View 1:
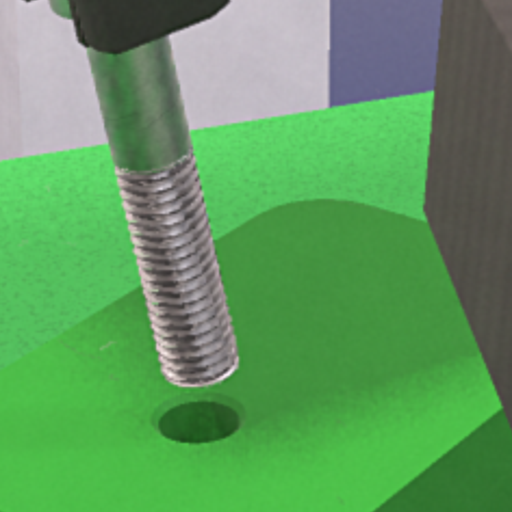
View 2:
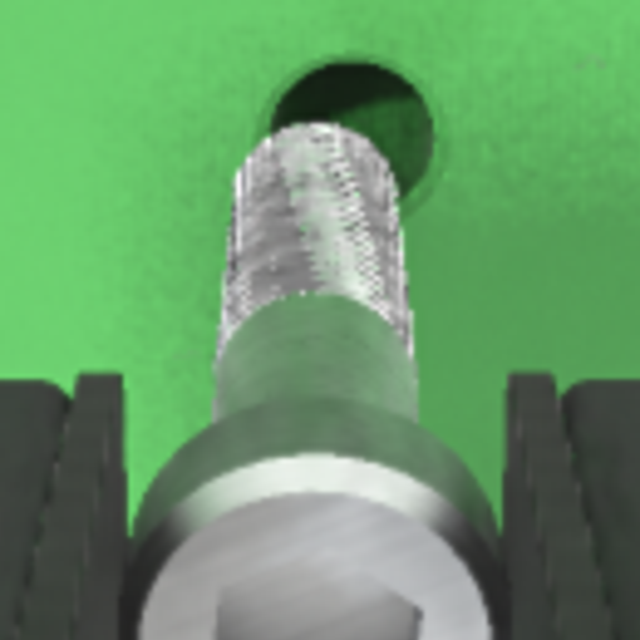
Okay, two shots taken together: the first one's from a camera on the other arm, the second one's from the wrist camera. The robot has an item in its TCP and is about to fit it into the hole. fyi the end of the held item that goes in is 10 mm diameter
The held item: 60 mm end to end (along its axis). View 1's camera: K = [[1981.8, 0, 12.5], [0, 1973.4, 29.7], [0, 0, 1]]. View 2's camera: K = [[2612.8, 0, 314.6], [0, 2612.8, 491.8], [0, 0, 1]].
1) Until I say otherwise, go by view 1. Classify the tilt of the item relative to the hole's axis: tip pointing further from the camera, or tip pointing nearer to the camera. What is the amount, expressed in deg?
further, 4°
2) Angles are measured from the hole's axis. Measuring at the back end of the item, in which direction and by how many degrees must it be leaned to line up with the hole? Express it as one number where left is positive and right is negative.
-7°
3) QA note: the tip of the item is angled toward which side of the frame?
Right
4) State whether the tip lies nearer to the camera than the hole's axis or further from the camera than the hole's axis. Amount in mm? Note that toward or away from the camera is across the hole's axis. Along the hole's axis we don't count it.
nearer, 2.2 mm
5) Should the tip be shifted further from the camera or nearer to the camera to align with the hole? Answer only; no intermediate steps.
further
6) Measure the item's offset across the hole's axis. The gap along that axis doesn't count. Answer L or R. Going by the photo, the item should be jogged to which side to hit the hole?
L
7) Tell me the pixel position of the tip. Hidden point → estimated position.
[201, 367]
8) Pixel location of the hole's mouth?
[198, 417]
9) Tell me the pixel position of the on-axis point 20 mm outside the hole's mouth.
[186, 279]
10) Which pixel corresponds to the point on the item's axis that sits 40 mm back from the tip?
[137, 88]
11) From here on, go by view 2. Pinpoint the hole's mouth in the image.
[351, 145]
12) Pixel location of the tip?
[314, 200]
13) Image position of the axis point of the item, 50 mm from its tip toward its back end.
[314, 544]
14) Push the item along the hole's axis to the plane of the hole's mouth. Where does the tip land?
[313, 143]
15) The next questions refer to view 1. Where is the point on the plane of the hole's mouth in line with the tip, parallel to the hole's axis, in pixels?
[206, 426]
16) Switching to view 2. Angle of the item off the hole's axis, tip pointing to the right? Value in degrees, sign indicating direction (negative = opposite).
0
